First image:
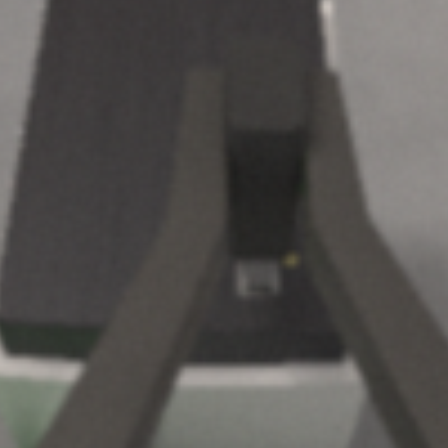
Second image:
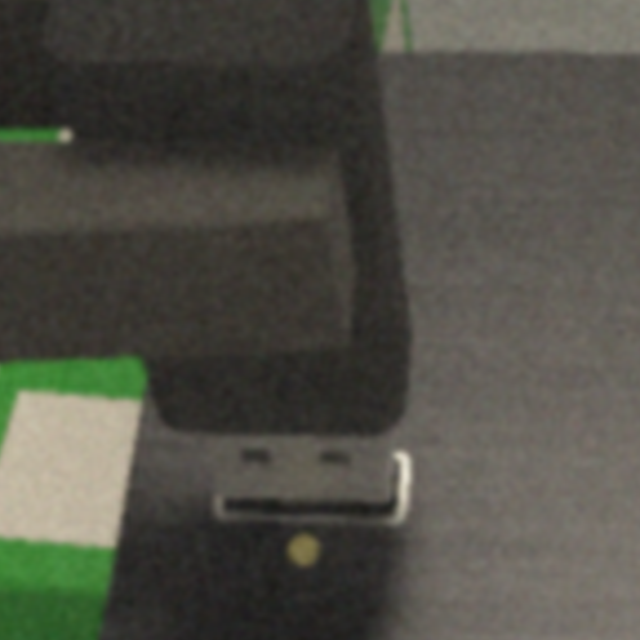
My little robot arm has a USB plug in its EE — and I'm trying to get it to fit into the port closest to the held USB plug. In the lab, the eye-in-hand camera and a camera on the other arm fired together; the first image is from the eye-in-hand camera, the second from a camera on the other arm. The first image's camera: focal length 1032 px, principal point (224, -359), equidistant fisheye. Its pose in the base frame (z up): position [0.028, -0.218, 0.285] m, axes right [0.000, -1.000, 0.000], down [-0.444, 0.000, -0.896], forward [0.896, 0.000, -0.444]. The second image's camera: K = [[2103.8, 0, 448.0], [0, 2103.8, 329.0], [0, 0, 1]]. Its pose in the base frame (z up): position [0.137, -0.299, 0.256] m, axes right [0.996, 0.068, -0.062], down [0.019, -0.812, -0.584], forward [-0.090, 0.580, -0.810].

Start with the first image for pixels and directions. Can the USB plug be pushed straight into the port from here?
Yes. It's lined up and straight, so guide it straight in.
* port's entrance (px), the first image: (257, 260)
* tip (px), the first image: (257, 256)
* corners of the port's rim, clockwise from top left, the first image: (242, 229), (271, 229), (274, 292), (243, 293)
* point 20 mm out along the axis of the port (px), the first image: (261, 197)
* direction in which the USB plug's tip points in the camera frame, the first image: [0.00, 0.90, 0.44]
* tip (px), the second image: (308, 473)
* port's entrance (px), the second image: (312, 485)
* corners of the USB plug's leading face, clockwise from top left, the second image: (226, 443), (397, 448), (391, 503), (218, 499)
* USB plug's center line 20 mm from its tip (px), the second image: (270, 300)
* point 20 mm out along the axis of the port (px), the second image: (275, 316)
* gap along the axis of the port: 0.15 cm
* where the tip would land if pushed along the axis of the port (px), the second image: (310, 485)
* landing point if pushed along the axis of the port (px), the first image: (257, 261)
